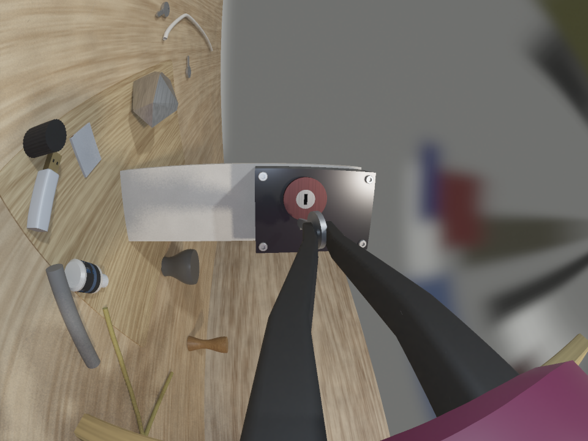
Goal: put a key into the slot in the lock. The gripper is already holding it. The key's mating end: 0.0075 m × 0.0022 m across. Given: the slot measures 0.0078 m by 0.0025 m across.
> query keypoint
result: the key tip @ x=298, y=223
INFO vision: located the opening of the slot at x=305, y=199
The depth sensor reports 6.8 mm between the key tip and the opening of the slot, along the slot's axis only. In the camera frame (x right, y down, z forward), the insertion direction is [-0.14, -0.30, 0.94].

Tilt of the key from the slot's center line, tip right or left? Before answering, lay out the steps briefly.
Tip at x=298, y=223
30 mm back along its center line: x=316, y=229
If it were straight, that would be at x=307, y=238
The difference has a component of 8.8 px right
At about 1.72 px/mm, that's 8.8 / 1.72 = 5.1 mm
Its back end leans asin(5.1 / 30) = 10° that way, so its tip points left
Final answer: left
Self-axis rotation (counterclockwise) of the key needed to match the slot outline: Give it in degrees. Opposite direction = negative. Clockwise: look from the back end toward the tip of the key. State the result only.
-4
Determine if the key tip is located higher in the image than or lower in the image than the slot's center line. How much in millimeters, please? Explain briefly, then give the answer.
Tip at x=298, y=223, slot at x=305, y=199
Gap along the axis ≈ 6.8 mm
Pushed straight in, it lands at x=297, y=220
Its miss has a component of 21.1 px down in the image
Scale that way ≈ 1.38 px/mm
Offset = 21.1 / 1.38 = 15.3 mm
Final answer: lower, 15.3 mm
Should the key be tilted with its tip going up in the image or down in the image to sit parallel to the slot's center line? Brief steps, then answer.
Tip at x=298, y=223
30 mm back along its center line: x=316, y=229
If it were straight, that would be at x=307, y=238
The difference has a component of 7.9 px up in the image
At about 1.66 px/mm, that's 7.9 / 1.66 = 4.8 mm
Its back end leans asin(4.8 / 30) = 9° that way, so its tip points down in the image
Final answer: up
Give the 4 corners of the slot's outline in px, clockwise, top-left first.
x=304, y=193, x=307, y=193, x=307, y=204, x=303, y=204
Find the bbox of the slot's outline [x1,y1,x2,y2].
[303, 193, 307, 204]
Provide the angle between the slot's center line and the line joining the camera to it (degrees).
16 degrees
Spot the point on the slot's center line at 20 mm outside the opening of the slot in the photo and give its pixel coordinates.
x=311, y=205
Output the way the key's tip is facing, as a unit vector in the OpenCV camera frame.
[-0.31, -0.13, 0.94]
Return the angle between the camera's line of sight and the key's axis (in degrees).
20 degrees
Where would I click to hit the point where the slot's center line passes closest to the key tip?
x=307, y=201
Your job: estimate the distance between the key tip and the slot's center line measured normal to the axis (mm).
16.4 mm
